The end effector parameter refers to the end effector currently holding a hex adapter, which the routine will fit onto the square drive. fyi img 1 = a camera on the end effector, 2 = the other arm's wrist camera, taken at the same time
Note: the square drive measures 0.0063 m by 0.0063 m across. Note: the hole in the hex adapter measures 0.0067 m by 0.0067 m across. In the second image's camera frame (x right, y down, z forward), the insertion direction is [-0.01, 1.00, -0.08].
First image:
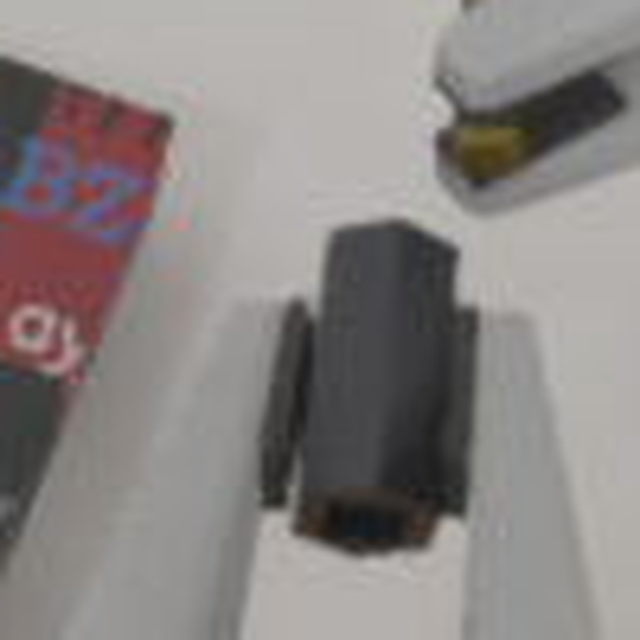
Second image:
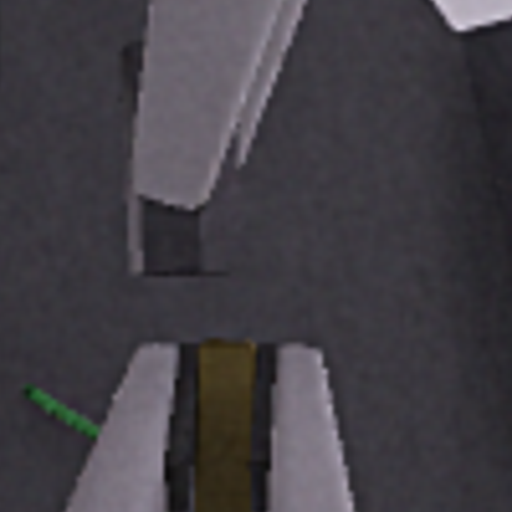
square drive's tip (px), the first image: (485, 159)
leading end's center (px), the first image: (389, 256)
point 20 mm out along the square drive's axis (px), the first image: (477, 337)
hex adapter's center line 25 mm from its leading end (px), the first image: (366, 509)
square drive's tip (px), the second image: (228, 339)
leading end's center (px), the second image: (187, 274)
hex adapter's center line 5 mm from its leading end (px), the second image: (184, 230)
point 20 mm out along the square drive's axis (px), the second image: (232, 156)
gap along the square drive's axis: 7.3 mm
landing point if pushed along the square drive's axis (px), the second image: (185, 337)
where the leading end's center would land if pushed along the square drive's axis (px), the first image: (395, 195)
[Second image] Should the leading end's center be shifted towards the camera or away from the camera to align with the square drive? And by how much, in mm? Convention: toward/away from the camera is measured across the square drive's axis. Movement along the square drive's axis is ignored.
towards, 8.8 mm
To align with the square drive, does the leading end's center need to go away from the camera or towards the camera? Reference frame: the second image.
towards
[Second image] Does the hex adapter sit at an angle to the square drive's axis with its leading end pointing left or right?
right
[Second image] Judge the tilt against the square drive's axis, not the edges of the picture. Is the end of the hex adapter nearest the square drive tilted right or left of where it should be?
right
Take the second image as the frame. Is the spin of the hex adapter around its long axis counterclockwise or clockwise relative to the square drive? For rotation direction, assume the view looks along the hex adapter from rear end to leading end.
clockwise
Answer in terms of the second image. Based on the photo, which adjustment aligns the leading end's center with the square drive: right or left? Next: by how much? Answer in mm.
right, 4.7 mm
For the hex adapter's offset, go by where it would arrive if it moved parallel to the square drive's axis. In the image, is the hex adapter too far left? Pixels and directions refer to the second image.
Yes
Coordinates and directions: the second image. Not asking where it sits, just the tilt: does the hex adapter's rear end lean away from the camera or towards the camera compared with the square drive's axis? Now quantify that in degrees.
away, 1 degree
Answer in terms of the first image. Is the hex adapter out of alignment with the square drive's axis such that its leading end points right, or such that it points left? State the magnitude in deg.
0 degrees
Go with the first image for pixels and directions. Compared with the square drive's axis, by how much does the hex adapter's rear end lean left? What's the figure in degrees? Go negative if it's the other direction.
0
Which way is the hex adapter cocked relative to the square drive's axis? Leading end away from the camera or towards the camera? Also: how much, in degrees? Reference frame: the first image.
towards, 4 degrees
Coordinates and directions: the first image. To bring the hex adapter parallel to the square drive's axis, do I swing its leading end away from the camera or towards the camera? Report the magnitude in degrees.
away, 4 degrees
